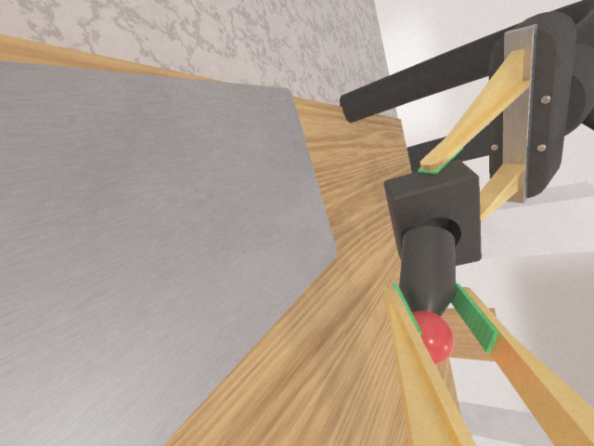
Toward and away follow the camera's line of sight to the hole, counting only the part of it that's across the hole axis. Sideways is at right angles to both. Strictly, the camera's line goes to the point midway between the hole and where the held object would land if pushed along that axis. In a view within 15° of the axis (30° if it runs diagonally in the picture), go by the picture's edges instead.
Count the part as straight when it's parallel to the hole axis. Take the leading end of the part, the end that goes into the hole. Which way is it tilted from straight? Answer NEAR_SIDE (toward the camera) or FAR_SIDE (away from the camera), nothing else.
NEAR_SIDE

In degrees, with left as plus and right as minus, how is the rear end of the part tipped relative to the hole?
+23°

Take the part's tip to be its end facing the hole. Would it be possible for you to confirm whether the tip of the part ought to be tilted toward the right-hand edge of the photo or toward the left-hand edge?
It ought to be tilted toward the left-hand edge.

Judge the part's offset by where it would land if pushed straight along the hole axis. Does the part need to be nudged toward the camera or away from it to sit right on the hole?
Away from it

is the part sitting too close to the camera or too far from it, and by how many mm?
too close to the camera, 7 mm

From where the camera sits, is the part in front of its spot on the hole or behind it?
in front

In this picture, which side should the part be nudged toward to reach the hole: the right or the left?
It should be nudged toward the right.

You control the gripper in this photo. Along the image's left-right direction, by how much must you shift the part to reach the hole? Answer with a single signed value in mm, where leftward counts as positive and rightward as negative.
-3 mm
